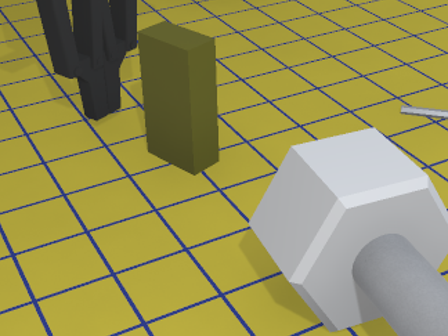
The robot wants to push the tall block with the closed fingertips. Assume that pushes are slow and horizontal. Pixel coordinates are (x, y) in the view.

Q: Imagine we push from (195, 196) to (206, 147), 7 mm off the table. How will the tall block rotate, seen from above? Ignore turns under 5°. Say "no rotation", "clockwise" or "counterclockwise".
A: counterclockwise
